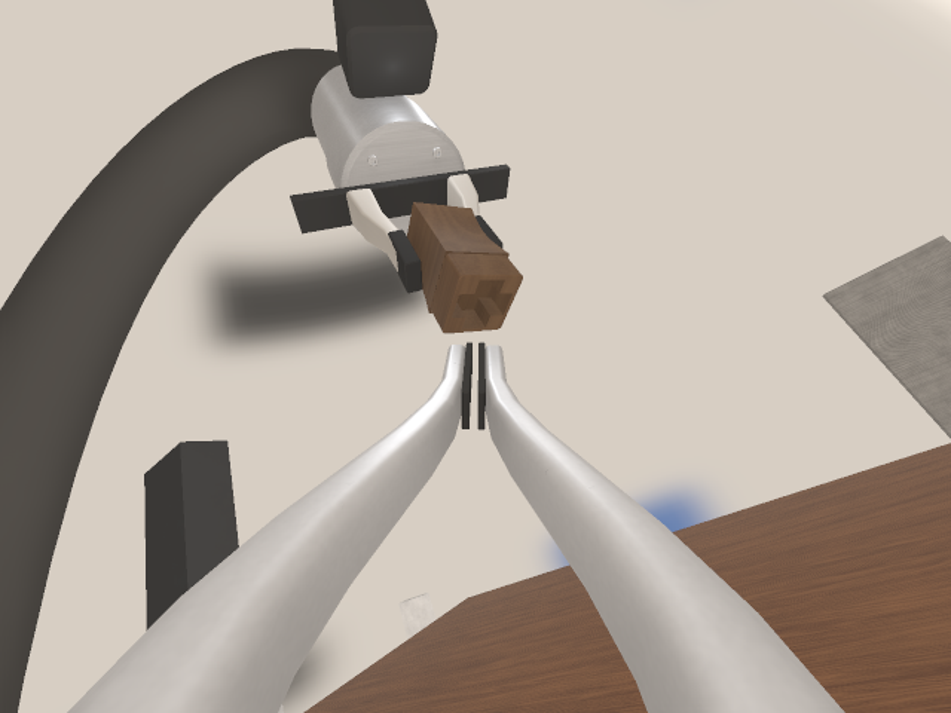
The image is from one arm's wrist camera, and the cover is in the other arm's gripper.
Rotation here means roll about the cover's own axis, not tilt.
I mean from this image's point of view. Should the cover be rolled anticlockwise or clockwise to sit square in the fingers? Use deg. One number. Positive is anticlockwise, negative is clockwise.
+15
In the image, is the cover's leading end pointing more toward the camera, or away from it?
Toward
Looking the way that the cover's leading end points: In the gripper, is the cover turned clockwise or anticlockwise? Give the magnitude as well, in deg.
15 deg anticlockwise
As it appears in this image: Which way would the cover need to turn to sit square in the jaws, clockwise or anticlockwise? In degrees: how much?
15 deg anticlockwise
